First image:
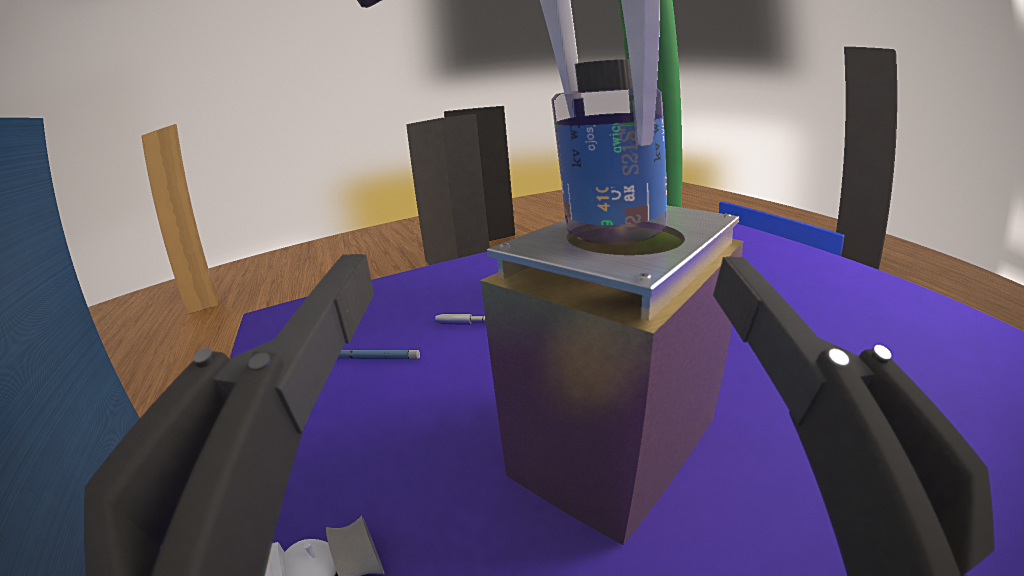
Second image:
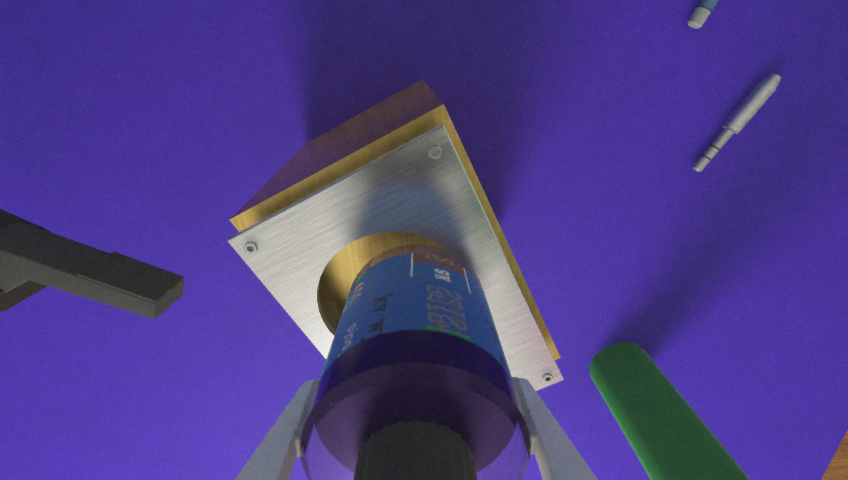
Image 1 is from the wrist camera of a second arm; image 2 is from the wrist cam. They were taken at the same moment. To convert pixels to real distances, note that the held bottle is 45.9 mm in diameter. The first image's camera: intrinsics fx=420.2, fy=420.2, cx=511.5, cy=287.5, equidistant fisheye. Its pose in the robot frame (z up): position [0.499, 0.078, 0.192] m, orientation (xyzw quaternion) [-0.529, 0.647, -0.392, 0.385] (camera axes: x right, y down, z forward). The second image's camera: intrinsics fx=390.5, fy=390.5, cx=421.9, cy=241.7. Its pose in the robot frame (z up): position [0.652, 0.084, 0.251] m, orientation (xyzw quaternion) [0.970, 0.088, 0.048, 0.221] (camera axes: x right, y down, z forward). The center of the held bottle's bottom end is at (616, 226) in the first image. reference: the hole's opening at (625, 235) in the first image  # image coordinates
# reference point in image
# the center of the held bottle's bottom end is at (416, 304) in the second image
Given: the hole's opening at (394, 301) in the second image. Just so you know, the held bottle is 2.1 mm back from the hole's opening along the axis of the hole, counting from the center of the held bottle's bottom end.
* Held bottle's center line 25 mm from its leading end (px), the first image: (613, 172)
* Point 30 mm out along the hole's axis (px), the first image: (624, 167)
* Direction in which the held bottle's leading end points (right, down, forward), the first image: [0.14, 0.88, 0.46]
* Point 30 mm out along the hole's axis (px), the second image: (393, 363)
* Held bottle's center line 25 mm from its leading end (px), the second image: (416, 350)
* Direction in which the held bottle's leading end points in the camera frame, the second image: [-0.01, -0.36, 0.93]
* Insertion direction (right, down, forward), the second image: [-0.05, -0.44, 0.90]
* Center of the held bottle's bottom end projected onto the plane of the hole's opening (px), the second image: (416, 301)
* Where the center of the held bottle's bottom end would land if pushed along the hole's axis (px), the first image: (616, 231)
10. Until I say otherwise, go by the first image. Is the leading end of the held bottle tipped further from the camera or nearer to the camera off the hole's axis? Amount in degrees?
5 deg further
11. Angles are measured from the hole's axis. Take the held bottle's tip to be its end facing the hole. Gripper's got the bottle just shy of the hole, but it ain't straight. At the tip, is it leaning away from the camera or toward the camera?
Away
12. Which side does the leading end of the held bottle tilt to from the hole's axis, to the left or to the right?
Right
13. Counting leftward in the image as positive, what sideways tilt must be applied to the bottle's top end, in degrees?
-2°
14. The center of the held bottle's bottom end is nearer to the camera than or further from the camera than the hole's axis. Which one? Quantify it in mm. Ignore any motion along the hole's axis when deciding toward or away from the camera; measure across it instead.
6.5 mm further
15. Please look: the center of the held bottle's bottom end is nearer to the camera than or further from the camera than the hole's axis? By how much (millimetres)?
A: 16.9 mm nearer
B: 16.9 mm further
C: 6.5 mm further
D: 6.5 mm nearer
C
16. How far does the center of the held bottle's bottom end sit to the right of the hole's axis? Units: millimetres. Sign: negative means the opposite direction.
-4.0
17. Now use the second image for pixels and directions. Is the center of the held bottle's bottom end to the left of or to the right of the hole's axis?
Right
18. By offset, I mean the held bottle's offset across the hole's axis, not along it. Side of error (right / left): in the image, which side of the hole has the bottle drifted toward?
Right
